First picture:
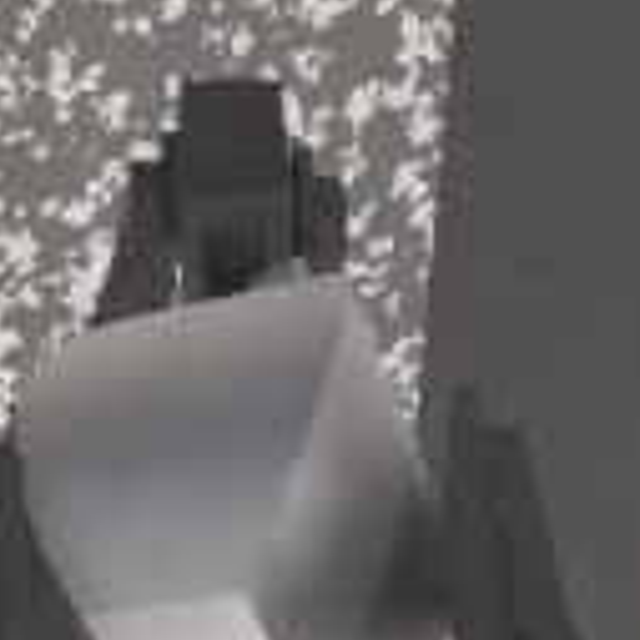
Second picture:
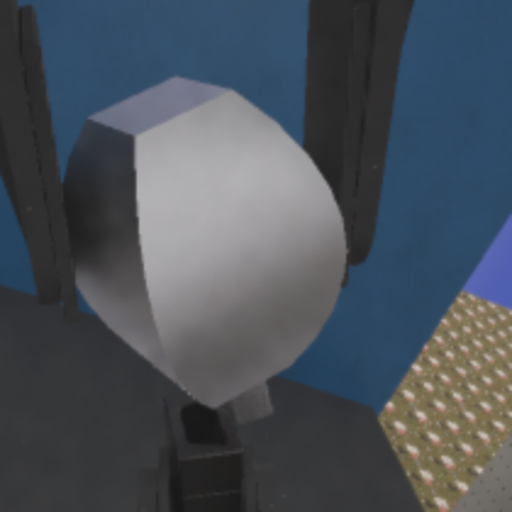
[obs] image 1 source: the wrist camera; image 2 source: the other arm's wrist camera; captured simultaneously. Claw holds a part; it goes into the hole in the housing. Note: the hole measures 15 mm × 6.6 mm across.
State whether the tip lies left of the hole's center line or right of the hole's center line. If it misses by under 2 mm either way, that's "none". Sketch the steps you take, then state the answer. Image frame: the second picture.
Tip at (236, 405), hole at (201, 421)
Gap along the axis ≈ 4.2 mm
Pushed straight in, it lands at (236, 424)
Its miss has a component of 34.8 px right
Scale that way ≈ 5.53 px/mm
Offset = 34.8 / 5.53 = 6.3 mm
So: right
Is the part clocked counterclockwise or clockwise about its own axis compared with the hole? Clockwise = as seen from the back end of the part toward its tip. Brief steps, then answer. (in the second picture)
Across its tip, its midline runs from (222, 413) to (250, 397)
Matched to the hole, that would run from (220, 410) to (253, 400)
So it's rolled about 20° counterclockwise
So: counterclockwise
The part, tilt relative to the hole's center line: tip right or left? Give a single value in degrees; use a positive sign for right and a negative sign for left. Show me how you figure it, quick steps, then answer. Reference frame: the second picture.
Tip at (236, 405)
50 mm back along its center line: (158, 112)
If it were straight, that would be at (236, 97)
The difference has a component of 77.7 px left
At about 7.33 px/mm, that's 77.7 / 7.33 = 10.6 mm
Its back end leans asin(10.6 / 50) = 12° that way, so its tip points right
So: 12
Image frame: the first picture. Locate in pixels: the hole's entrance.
(237, 277)
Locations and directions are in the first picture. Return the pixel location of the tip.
(295, 316)
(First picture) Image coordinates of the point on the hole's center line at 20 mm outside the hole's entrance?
(242, 399)
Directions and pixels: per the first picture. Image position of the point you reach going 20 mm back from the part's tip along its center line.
(262, 437)
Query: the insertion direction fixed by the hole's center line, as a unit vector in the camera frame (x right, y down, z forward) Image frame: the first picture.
[0.00, -0.70, 0.71]
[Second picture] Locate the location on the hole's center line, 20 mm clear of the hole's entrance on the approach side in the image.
(198, 322)
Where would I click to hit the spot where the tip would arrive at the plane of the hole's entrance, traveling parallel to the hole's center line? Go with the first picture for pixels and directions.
(293, 292)
